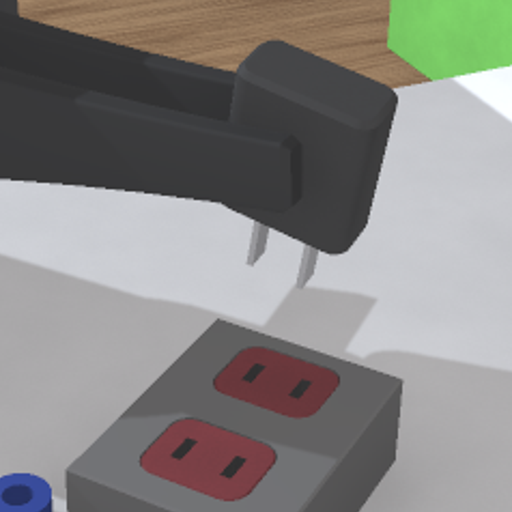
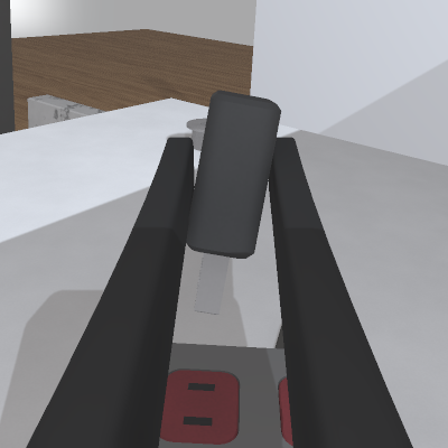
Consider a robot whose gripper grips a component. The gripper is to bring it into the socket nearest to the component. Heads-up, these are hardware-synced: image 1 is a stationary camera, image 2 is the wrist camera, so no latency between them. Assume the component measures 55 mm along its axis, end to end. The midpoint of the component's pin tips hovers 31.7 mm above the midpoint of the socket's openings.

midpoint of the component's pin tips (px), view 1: [279, 270]
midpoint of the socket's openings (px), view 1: [276, 380]
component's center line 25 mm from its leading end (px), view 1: [296, 187]
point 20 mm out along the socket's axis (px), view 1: [280, 311]
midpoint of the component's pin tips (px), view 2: [207, 302]
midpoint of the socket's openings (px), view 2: [199, 403]
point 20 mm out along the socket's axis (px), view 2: [203, 340]
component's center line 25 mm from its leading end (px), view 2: [224, 209]
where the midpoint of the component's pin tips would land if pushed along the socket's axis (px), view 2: [201, 404]
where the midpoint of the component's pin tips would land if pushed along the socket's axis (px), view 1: [274, 381]
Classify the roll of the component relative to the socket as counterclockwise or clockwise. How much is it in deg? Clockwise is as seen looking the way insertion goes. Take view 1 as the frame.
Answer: 1° counterclockwise
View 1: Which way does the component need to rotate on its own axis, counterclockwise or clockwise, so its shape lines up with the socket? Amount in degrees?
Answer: 1° clockwise
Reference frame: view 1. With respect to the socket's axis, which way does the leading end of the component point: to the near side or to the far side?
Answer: far side
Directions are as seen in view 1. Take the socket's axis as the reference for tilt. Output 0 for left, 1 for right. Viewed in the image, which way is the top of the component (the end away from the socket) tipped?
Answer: 1
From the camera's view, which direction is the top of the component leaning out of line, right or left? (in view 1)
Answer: Right
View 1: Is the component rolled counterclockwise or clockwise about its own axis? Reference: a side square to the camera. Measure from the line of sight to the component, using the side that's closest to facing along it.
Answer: clockwise
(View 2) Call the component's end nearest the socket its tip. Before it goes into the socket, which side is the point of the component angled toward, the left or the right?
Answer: It's angled toward the left.
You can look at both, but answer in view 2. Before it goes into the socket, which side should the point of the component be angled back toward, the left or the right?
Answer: It should be angled back toward the right.
